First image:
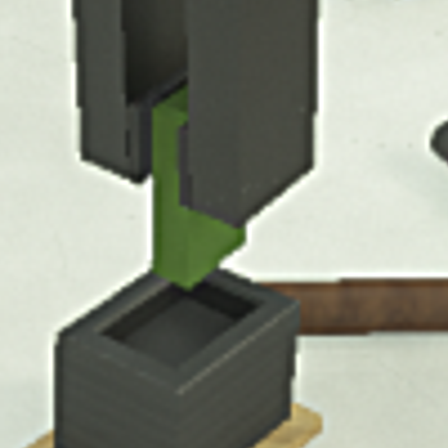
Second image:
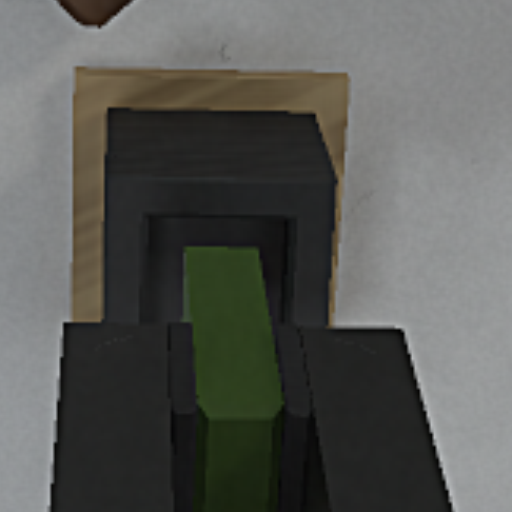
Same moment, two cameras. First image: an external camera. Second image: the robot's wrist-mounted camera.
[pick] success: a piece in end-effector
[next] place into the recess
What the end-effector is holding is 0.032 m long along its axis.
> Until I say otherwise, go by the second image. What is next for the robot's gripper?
Tilt the piece's back end 3 deg to the near side, pivoting on its tip. Move the piece 5 mm to the far side. Then slide it straight in.
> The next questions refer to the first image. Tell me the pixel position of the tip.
(198, 262)
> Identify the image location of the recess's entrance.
(180, 315)
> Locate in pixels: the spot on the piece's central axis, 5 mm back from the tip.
(199, 236)
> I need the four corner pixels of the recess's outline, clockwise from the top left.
(98, 328), (186, 268), (260, 301), (173, 365)
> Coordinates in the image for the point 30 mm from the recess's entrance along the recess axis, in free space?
(189, 151)
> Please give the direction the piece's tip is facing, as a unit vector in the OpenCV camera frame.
[-0.05, 0.83, 0.56]
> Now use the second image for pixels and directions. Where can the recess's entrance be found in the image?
(215, 320)
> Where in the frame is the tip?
(217, 310)
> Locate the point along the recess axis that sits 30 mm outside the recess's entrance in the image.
(231, 459)
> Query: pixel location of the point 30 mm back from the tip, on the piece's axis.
(235, 474)
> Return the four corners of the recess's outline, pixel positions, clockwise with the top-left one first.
(148, 219), (290, 222), (279, 415), (143, 413)
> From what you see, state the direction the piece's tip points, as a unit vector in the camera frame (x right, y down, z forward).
[-0.02, -0.40, 0.92]
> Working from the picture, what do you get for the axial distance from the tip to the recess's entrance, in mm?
8 mm
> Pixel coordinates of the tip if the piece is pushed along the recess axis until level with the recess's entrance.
(214, 280)
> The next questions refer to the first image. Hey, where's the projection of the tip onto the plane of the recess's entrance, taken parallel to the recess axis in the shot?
(196, 302)
